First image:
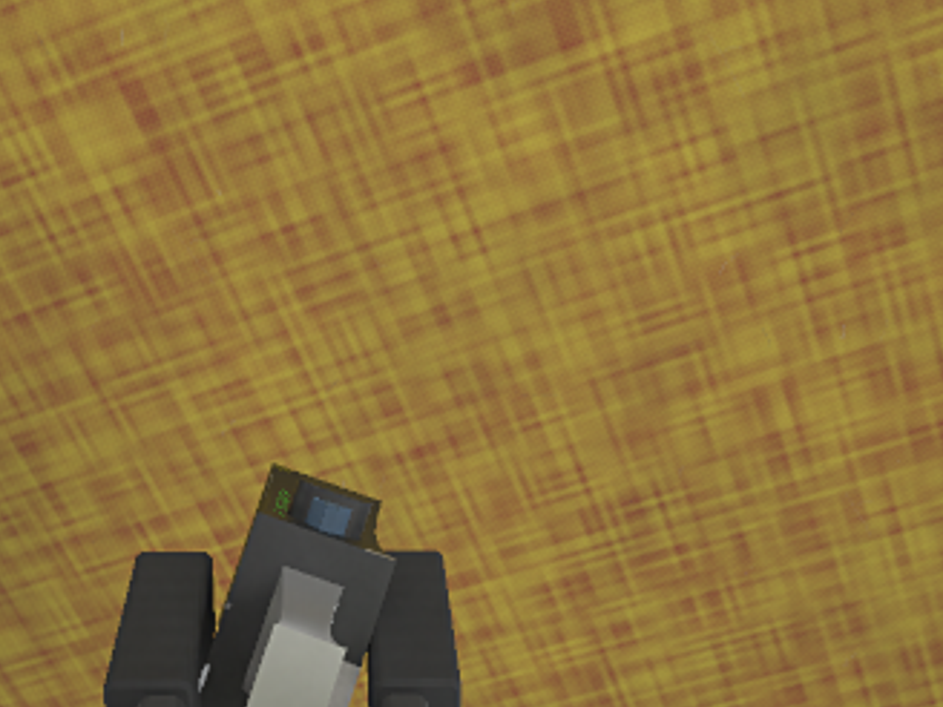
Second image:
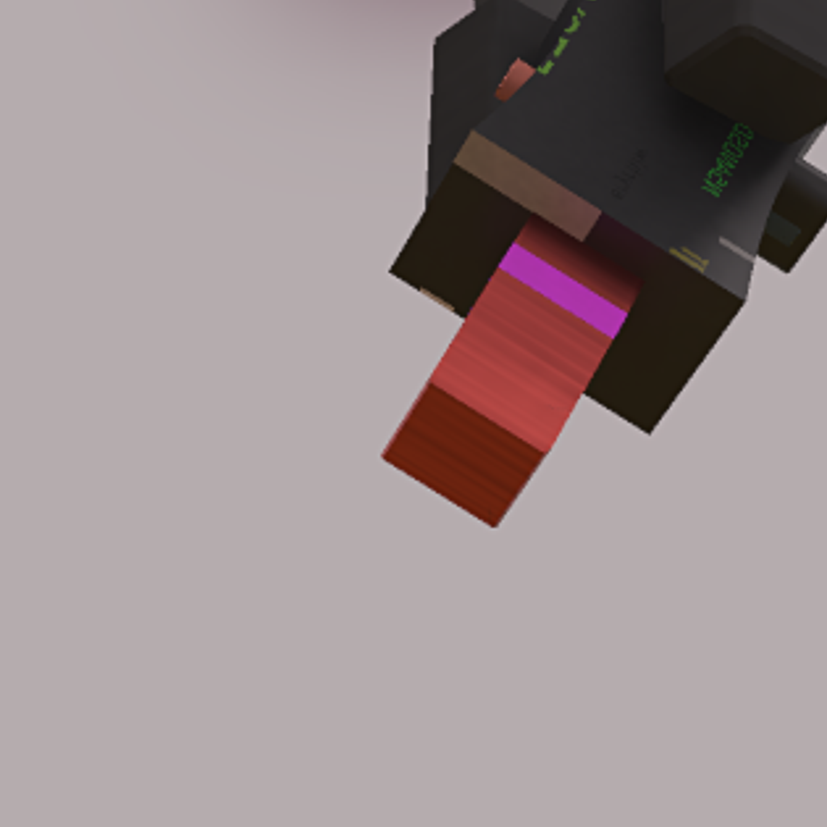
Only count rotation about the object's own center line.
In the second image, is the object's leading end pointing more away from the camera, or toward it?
Toward
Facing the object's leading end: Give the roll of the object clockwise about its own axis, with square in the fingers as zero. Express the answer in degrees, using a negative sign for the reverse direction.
-19.0
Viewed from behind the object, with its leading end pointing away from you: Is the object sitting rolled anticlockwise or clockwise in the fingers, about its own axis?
Clockwise
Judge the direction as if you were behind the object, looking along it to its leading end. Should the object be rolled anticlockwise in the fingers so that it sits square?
Yes
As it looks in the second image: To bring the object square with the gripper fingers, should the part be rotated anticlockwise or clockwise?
Clockwise
